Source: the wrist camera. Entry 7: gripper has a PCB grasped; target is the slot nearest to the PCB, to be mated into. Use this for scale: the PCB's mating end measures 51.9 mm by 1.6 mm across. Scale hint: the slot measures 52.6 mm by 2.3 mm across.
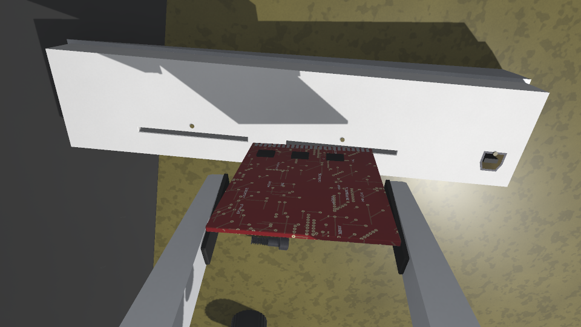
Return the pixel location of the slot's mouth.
(341, 147)
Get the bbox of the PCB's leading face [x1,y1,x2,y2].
[254, 142, 370, 151]
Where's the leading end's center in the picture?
(311, 147)
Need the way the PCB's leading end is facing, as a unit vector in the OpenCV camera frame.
[0.10, -0.42, 0.90]
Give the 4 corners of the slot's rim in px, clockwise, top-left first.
(286, 140), (397, 150), (396, 155), (285, 145)
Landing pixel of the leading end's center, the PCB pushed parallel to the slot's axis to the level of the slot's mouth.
(311, 137)
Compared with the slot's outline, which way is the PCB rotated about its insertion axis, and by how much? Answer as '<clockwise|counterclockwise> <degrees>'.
counterclockwise 4
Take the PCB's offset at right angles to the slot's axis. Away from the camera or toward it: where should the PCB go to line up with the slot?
Away from it
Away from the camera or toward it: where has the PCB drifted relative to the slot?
Toward it
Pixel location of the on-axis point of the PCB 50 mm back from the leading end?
(303, 209)
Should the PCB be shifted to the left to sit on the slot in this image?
No
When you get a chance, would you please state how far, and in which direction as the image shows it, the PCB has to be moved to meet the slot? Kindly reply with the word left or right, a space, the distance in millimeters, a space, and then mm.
right 13.4 mm
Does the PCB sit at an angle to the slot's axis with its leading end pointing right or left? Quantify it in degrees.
right, 2°
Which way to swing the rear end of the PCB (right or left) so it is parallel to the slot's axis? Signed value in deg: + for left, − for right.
-2
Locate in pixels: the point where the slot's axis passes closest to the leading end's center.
(343, 158)
